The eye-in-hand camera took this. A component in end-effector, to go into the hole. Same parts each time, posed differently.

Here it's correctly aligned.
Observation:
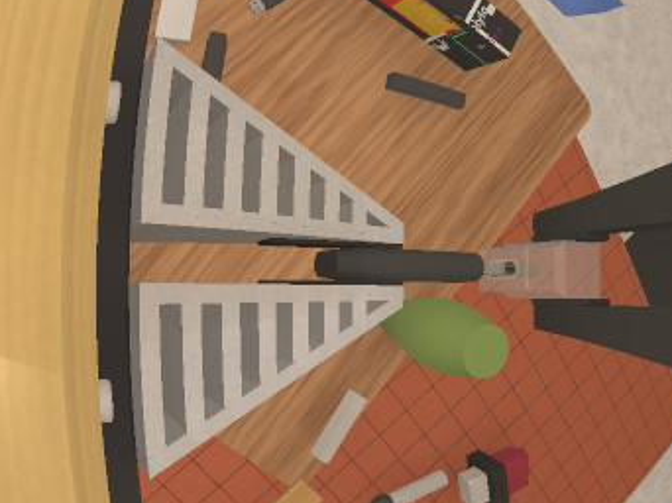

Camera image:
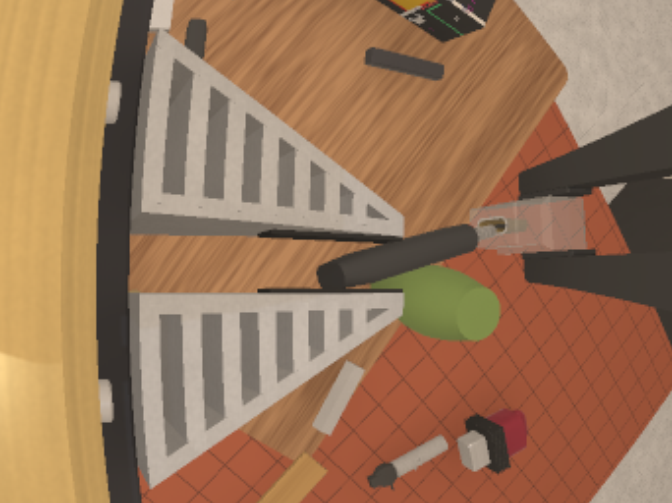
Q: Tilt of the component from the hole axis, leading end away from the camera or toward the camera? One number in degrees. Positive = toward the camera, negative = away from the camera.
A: -4
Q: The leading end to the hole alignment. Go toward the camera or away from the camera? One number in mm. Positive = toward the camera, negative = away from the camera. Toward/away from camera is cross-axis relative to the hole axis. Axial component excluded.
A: -4
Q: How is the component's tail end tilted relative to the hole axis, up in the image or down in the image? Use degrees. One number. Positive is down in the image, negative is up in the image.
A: 11
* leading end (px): [482, 232]
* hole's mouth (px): [491, 226]

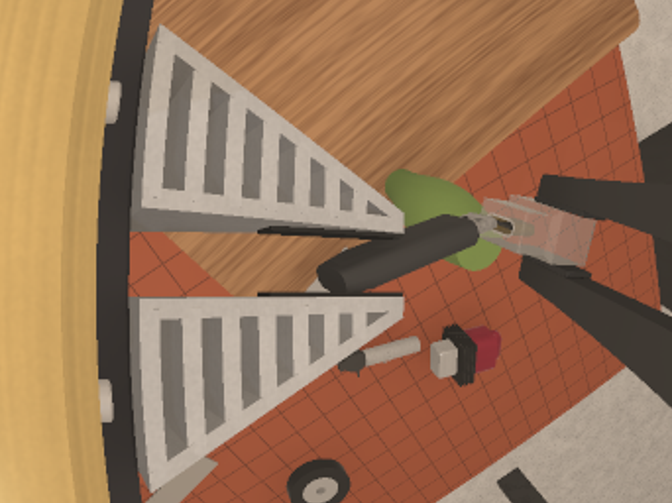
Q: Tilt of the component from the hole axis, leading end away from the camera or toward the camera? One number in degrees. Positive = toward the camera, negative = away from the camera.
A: -6
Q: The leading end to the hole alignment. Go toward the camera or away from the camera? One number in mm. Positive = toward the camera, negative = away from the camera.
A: -5
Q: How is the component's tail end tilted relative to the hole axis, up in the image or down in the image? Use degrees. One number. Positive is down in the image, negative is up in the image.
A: 19
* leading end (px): [483, 220]
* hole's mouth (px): [499, 224]

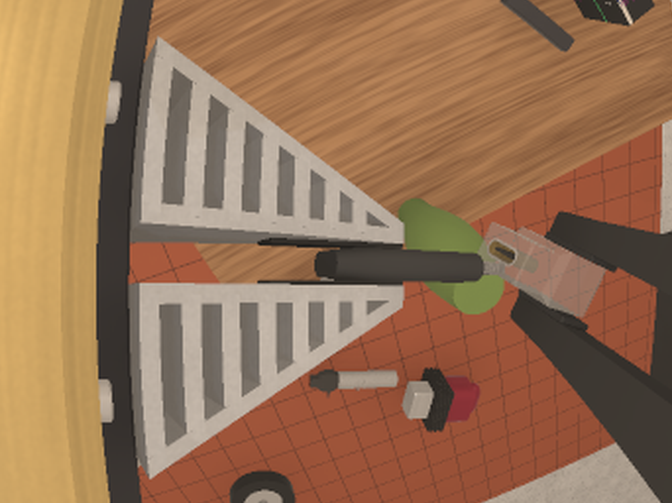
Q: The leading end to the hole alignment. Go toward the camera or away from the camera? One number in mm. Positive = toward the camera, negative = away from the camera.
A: 0
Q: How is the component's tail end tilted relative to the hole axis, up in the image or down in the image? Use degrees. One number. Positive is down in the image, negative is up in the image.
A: 13
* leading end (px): [492, 268]
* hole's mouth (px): [501, 252]

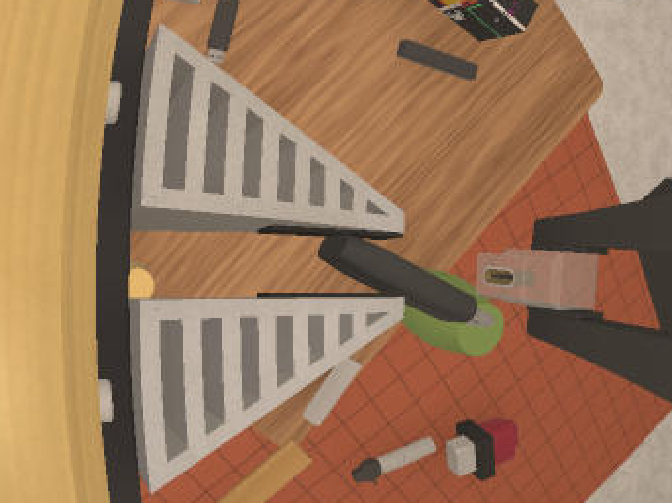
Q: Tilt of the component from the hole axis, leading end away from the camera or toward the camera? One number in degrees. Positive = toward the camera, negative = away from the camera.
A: -4
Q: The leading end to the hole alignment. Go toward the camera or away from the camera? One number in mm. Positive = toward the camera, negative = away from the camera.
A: 1
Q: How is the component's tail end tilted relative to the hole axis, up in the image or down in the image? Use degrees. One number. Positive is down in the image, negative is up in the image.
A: -21
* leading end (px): [481, 321]
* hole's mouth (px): [498, 276]

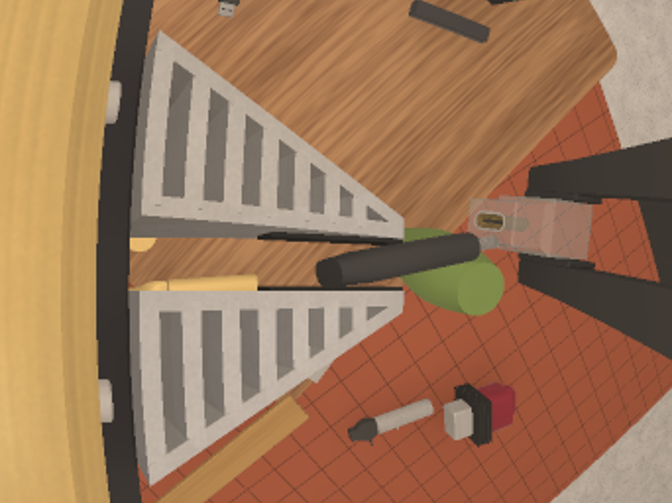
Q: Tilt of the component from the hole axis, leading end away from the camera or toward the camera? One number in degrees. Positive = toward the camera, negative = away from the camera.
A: -6
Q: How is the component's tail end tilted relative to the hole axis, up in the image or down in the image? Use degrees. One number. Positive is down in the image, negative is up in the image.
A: 10
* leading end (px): [486, 242]
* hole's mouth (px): [489, 221]

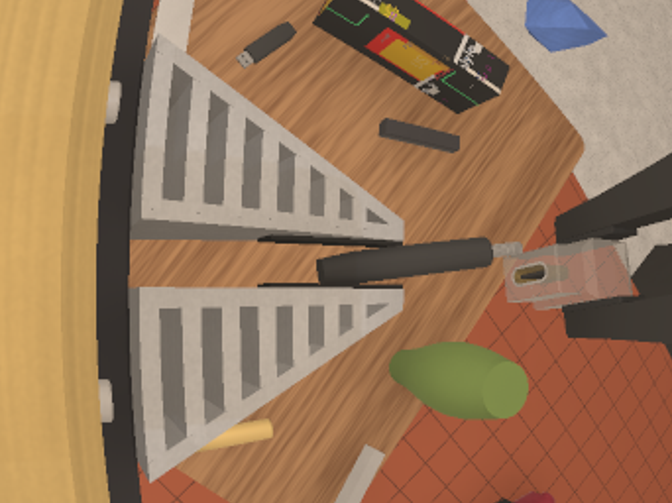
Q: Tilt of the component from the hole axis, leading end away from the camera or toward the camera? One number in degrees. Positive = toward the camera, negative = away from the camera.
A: 17
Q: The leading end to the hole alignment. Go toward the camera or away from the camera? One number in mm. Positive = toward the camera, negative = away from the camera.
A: 1
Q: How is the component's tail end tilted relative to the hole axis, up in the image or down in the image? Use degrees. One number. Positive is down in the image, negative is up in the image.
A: 9
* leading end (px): [513, 248]
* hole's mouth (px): [529, 274]

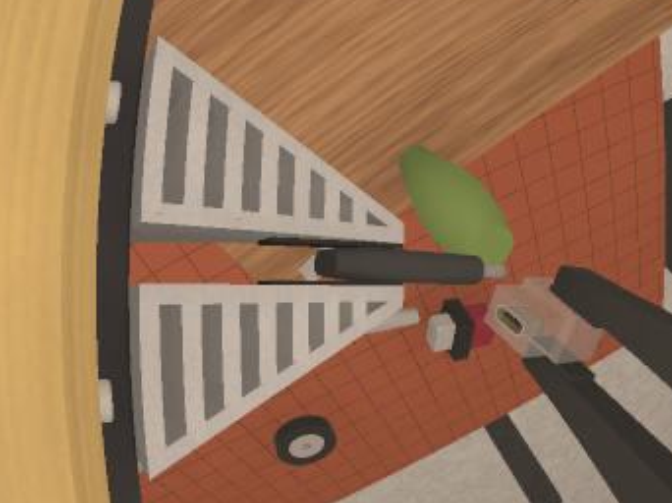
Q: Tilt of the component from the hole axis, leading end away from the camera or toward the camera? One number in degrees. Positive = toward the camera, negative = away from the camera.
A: 0
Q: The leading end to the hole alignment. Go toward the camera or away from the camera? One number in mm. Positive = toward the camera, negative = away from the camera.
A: -2
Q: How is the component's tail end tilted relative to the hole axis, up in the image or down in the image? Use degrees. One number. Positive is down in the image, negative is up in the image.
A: -1
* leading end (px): [493, 272]
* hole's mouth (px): [509, 320]
